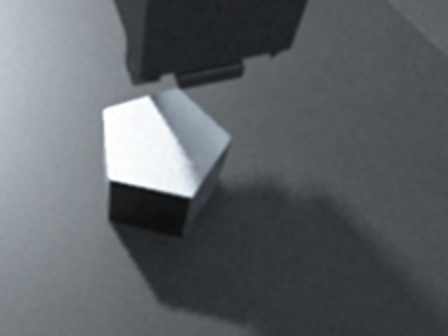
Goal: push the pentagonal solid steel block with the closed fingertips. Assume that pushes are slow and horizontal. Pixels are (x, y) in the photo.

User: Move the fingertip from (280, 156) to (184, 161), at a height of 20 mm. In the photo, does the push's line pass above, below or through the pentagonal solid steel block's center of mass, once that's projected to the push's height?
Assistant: Through it

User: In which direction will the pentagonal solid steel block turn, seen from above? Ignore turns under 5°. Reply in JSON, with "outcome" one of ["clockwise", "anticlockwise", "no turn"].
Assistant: {"outcome": "no turn"}
